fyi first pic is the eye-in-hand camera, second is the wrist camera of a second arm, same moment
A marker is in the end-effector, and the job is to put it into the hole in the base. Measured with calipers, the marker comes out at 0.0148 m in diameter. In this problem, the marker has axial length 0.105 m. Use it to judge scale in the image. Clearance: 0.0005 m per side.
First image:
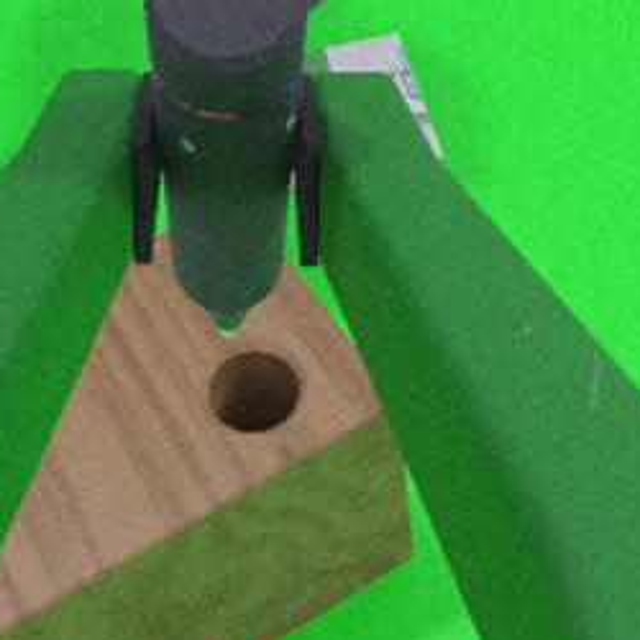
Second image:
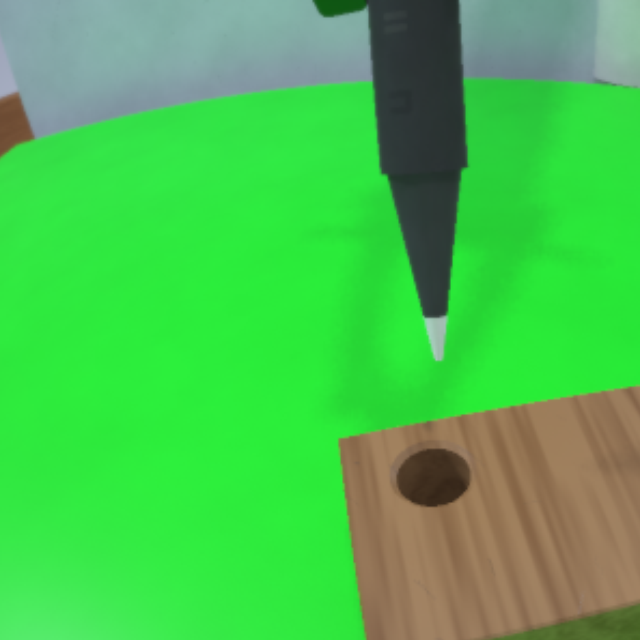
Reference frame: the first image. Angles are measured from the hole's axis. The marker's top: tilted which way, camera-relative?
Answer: Toward the camera.
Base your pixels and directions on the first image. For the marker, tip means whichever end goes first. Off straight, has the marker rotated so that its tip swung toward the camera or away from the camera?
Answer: Away from the camera
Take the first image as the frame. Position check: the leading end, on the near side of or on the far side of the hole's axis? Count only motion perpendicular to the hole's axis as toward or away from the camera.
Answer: Near side
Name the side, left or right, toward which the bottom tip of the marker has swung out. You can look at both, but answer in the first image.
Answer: left
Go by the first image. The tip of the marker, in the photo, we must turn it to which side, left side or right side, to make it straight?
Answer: right
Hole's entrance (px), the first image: (252, 386)
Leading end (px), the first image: (227, 333)
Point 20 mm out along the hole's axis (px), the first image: (237, 316)
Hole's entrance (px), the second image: (433, 472)
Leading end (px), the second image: (439, 359)
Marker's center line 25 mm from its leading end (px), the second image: (428, 227)
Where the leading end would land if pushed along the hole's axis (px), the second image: (446, 448)
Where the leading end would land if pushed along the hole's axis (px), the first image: (248, 424)
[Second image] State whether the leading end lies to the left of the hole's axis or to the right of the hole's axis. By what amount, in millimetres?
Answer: Right, 3.4 mm
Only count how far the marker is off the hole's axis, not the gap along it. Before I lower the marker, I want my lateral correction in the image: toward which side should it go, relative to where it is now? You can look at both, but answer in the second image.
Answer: The left.
